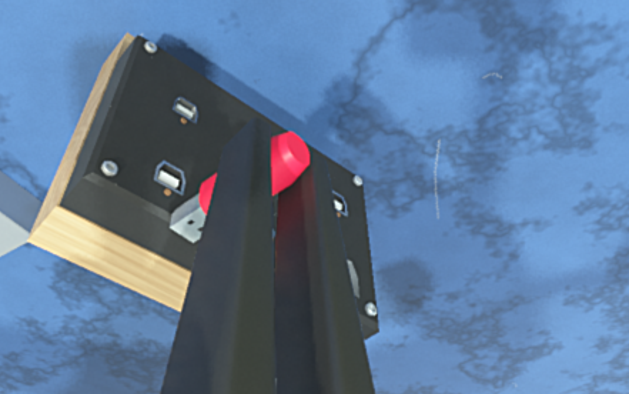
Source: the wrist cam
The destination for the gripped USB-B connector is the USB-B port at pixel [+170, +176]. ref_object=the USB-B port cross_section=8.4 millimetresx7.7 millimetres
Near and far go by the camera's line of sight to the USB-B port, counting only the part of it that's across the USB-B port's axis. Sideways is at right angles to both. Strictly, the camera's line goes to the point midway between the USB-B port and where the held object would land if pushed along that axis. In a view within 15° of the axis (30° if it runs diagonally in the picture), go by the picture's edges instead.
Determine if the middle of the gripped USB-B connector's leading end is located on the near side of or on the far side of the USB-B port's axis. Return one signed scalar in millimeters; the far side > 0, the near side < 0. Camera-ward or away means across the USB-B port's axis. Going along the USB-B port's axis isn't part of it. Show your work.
Leading end at (182, 224), USB-B port at (170, 176)
Gap along the axis ≈ 11.2 mm
Pushed straight in, it lands at (160, 245)
Its miss has a component of 56.2 px to the near side
Scale that way ≈ 2.43 px/mm
Offset = 56.2 / 2.43 = 23.1 mm
Final answer: -23.1
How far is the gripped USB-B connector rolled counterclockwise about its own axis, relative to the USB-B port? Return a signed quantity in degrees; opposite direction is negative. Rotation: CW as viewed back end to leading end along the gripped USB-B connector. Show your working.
Across its leading end, its midline runs from (171, 217) to (194, 232)
Matched to the USB-B port, that would run from (171, 216) to (193, 232)
So it's rolled about 1° counterclockwise
Final answer: 1
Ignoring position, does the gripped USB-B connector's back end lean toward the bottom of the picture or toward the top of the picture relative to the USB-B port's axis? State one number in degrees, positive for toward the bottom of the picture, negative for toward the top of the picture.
8
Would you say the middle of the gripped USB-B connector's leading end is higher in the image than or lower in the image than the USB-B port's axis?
Lower
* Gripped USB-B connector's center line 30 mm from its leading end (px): (266, 169)
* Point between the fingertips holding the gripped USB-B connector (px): (275, 150)
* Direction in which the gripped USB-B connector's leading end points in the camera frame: [-0.73, 0.50, 0.46]
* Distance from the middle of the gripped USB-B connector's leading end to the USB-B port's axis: 26.1 mm
